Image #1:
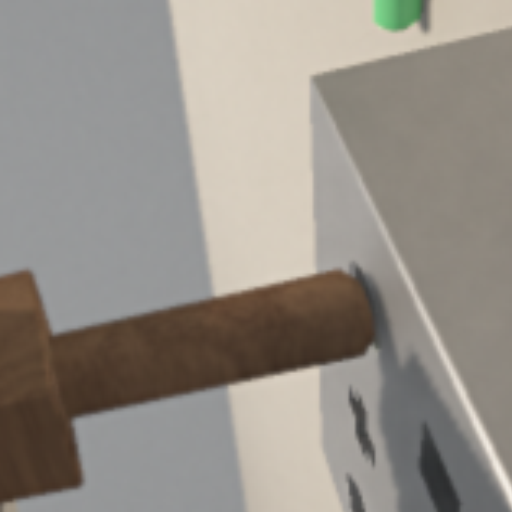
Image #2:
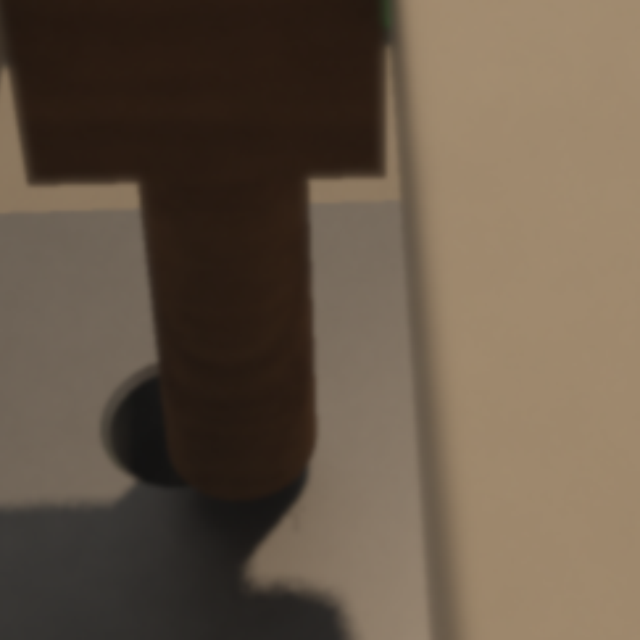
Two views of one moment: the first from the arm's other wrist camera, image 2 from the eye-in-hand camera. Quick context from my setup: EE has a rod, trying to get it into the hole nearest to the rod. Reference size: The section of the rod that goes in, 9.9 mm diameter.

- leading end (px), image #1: [361, 310]
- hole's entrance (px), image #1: [363, 308]
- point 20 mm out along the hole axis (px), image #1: [187, 342]
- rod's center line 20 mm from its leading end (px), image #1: [178, 350]
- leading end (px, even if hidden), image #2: [243, 447]
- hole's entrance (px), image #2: [183, 419]
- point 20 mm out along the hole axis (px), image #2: [159, 205]
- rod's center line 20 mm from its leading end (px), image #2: [228, 240]
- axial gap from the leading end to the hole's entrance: 1 mm
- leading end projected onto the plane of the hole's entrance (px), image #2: [244, 460]
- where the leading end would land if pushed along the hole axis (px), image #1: [374, 307]

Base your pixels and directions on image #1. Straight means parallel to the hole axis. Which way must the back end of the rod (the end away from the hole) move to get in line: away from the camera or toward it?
Away from the camera

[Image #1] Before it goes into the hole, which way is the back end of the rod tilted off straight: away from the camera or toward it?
The back end is tilted 2° toward the camera.

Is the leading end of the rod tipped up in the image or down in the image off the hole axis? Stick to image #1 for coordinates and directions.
up

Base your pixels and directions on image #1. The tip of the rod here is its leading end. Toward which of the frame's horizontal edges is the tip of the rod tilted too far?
Toward the top edge

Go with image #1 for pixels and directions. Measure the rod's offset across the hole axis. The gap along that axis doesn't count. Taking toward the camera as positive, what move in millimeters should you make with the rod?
-6 mm

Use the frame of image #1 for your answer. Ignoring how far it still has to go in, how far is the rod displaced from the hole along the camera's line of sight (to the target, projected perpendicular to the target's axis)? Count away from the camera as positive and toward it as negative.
-6 mm
